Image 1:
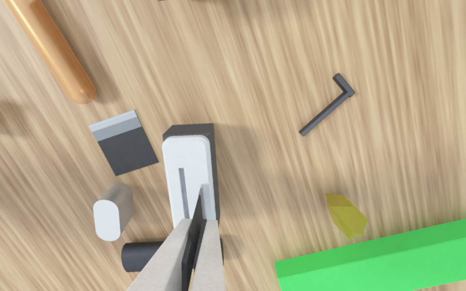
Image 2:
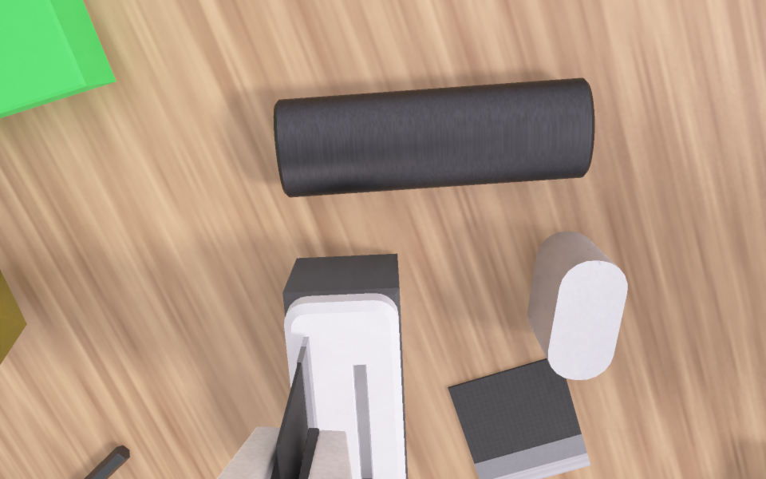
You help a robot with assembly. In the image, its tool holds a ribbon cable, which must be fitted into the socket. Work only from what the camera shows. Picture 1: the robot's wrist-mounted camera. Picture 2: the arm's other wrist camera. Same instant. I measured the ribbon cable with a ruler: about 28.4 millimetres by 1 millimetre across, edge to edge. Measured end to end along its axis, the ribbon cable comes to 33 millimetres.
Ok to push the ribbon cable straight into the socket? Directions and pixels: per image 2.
Not yet. Move the ribbon cable 1.08 cm right and 0.59 cm away from the camera. Then slide it straight in.

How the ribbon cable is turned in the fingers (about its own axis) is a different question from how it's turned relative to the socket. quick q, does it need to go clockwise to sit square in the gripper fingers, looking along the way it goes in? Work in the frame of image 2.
yes

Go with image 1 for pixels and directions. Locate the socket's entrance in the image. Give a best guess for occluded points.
(184, 195)

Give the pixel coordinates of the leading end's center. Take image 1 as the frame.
(204, 209)

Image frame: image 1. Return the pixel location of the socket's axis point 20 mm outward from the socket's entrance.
(175, 220)

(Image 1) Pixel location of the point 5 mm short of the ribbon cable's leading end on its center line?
(203, 215)

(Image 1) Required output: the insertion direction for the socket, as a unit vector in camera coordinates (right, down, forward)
[0.01, -0.31, 0.95]

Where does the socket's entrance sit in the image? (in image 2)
(363, 430)

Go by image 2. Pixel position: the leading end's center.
(312, 401)

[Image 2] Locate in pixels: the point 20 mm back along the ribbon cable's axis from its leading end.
(299, 467)

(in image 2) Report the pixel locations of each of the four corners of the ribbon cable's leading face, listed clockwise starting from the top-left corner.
(303, 337), (309, 337), (321, 461), (315, 461)

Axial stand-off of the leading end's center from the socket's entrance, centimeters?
0.08 cm

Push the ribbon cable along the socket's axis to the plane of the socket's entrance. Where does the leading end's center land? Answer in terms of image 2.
(313, 399)

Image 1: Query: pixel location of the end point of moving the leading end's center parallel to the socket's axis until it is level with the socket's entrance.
(205, 208)

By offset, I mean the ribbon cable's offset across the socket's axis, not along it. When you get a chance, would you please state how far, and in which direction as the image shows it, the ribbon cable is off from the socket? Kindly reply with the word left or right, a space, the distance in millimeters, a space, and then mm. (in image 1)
right 11.6 mm

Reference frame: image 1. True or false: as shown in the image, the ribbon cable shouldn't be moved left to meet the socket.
False
